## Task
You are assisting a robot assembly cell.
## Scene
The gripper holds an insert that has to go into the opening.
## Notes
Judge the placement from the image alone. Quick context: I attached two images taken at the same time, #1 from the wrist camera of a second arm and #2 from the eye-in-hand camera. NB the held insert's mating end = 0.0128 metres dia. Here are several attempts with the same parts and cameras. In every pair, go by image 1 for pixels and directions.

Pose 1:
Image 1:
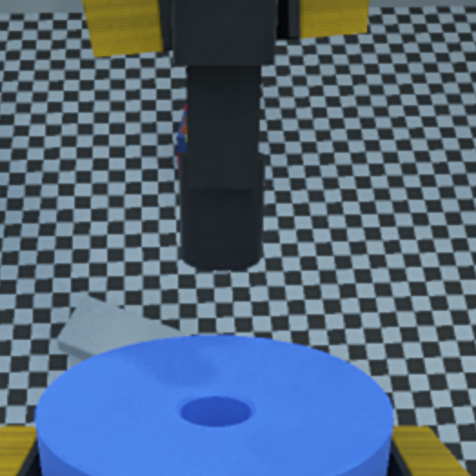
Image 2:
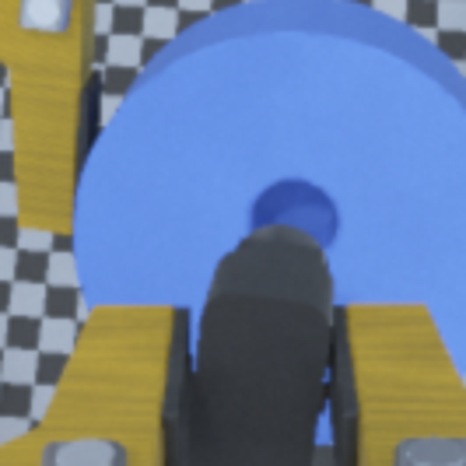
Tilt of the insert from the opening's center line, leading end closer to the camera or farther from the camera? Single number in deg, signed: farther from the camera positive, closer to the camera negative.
2
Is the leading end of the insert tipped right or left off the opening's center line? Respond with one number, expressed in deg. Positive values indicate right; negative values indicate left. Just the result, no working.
0
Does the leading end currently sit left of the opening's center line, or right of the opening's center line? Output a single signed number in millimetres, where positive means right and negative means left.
1

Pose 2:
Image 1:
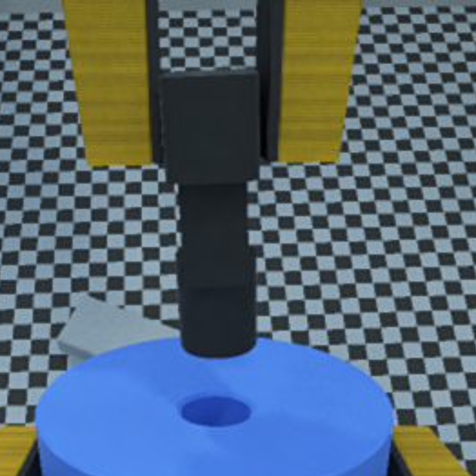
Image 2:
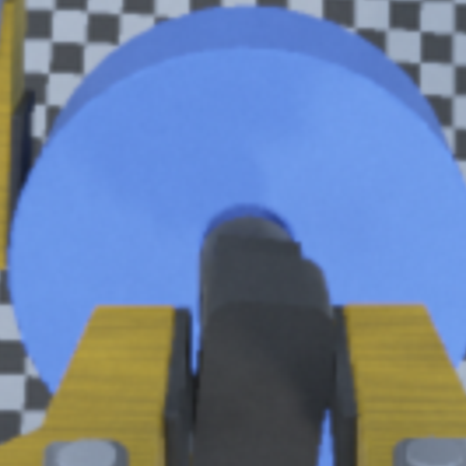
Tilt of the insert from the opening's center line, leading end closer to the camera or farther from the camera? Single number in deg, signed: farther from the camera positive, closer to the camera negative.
0
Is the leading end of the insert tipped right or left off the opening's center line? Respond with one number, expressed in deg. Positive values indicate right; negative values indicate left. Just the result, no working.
2
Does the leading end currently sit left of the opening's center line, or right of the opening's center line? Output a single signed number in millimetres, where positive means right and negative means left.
0

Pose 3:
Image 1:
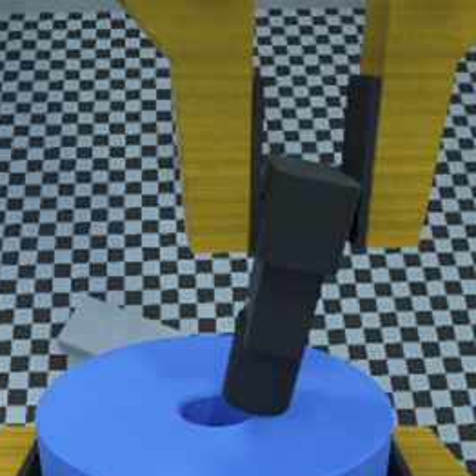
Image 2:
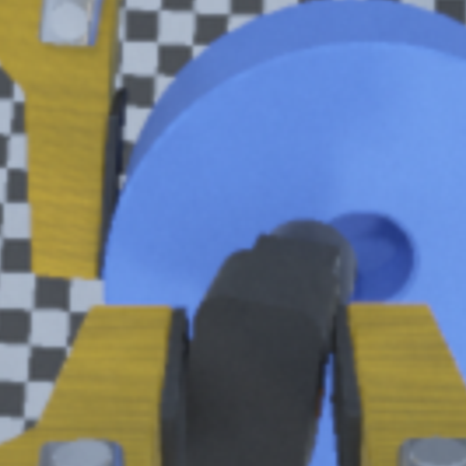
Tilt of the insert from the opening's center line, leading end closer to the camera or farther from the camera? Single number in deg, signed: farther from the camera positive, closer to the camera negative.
-1
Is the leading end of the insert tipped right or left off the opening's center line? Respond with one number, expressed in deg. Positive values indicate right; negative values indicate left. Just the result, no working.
-11
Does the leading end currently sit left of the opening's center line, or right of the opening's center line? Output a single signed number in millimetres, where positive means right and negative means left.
7

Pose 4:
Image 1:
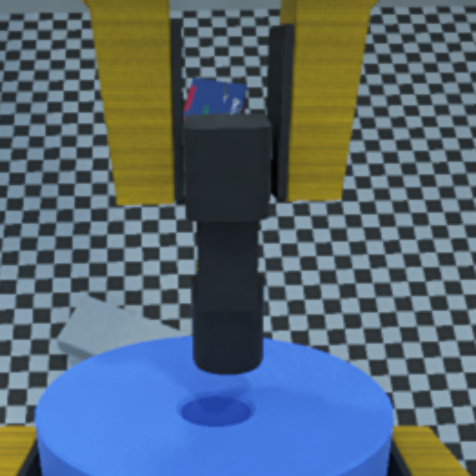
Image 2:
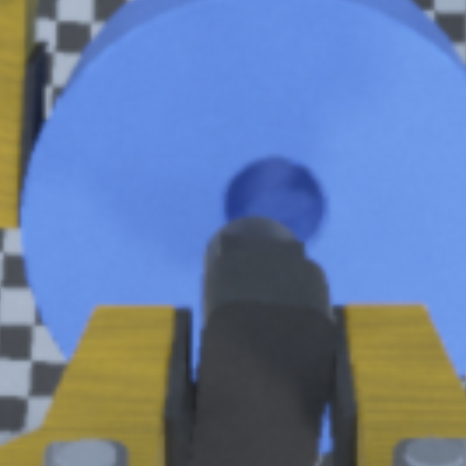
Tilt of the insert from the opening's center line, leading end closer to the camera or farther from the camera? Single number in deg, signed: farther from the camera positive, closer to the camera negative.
0
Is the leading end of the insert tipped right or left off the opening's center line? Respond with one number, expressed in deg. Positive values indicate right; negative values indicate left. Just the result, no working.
1
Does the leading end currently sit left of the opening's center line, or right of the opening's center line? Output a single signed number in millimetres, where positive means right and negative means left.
2
